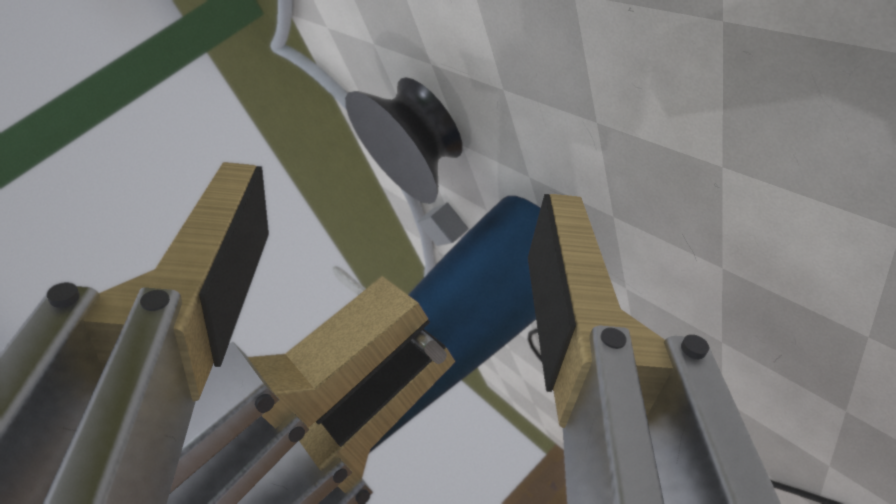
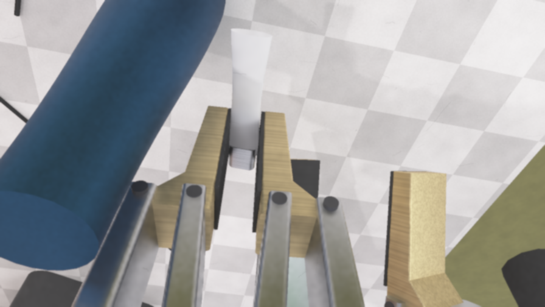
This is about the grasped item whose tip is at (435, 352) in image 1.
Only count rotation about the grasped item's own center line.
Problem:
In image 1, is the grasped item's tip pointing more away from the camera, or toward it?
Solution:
toward
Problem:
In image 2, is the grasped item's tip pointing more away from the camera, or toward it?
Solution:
away
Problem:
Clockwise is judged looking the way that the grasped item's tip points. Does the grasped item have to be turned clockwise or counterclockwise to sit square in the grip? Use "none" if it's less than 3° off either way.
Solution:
counterclockwise
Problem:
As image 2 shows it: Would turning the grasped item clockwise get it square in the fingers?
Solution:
no
